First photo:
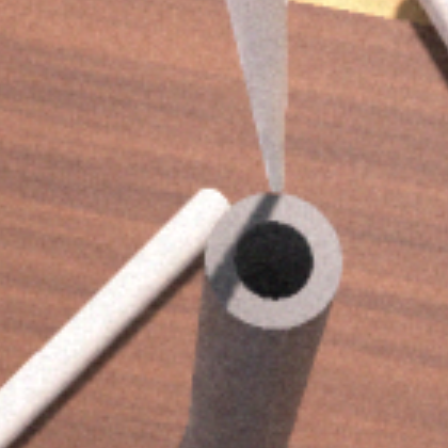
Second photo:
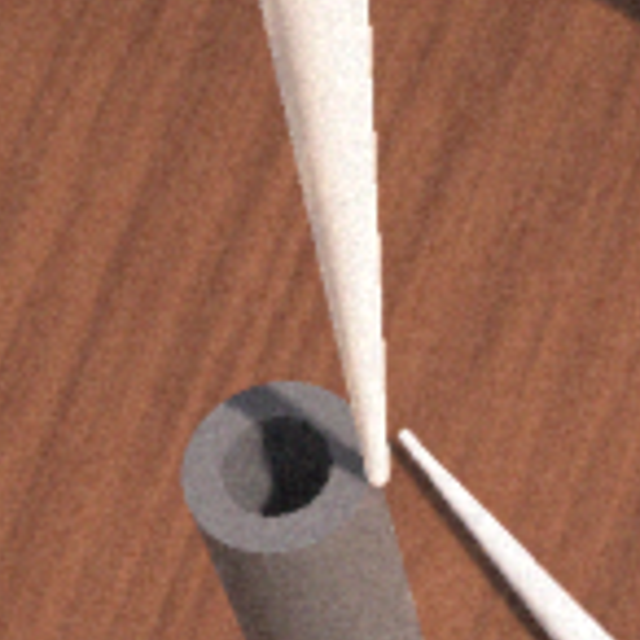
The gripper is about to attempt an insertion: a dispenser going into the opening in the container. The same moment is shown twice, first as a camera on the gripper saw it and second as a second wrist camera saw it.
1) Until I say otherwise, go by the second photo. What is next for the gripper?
Tilt the dispenser's upper end 5.1° to the left and 6.2° nearer to the camera, pivoting on its tip. Move the dispenser 5.5 mm to the left and 2.9 mm further from the camera. Then push it straight in.
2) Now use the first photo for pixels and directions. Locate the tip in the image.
[277, 185]
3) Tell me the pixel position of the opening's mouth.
[273, 260]
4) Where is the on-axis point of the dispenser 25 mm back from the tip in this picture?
[258, 12]
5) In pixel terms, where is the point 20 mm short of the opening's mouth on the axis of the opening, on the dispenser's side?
[297, 149]
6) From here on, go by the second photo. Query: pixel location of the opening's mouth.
[276, 466]
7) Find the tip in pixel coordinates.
[377, 477]
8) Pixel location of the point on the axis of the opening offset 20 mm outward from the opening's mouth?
[204, 255]
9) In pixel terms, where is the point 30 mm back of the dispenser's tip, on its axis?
[323, 62]
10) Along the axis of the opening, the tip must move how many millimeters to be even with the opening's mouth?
0.2 mm
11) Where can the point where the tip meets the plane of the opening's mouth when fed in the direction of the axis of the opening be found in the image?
[378, 479]
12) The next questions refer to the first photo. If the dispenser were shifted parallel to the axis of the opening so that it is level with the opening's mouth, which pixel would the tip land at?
[276, 186]
